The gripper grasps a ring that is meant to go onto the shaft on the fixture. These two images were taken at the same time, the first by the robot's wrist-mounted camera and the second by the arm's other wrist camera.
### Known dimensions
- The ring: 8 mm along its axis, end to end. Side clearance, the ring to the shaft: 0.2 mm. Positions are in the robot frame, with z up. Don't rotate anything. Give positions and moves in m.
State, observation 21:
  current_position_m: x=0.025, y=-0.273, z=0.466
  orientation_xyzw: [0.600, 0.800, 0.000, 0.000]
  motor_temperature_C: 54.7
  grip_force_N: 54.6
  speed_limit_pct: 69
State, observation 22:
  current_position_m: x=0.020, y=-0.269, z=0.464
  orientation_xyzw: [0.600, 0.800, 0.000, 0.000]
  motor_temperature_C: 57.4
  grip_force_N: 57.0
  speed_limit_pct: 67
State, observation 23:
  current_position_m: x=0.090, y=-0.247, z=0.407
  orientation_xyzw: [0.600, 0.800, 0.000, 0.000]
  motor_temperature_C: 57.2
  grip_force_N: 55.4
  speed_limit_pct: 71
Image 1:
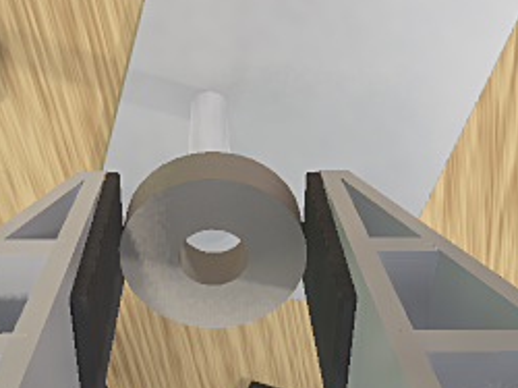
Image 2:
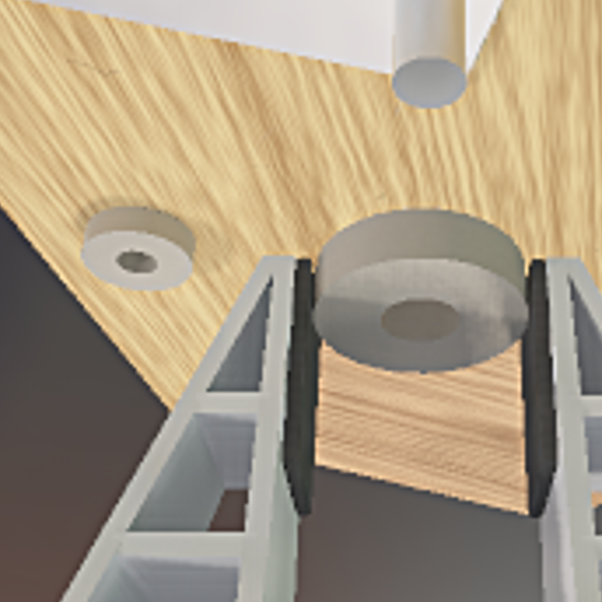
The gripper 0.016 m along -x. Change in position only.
x=-0.016, y=0.000, z=0.000

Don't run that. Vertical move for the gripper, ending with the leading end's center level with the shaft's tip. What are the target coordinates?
x=0.090, y=-0.247, z=0.387

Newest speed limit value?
71%
